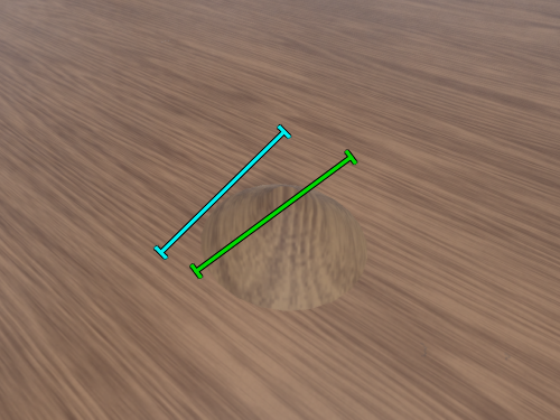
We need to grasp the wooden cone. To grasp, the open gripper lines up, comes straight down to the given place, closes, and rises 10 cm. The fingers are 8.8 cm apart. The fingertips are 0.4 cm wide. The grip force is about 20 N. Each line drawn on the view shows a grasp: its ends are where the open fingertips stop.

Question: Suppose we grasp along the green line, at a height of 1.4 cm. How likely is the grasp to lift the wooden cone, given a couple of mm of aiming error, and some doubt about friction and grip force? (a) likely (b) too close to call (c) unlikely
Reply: c
